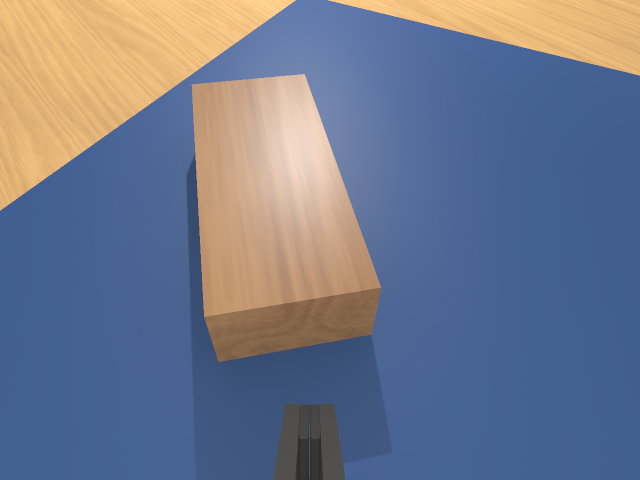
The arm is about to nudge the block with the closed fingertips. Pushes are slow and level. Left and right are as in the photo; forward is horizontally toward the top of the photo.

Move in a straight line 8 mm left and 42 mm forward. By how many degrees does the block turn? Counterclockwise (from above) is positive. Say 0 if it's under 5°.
0

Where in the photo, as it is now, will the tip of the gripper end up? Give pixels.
(286, 300)

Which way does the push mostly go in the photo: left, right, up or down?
up

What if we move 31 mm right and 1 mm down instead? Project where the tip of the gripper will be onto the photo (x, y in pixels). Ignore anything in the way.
(424, 434)

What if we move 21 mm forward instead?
(310, 360)

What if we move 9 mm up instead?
(309, 420)

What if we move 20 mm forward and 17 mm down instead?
(310, 385)
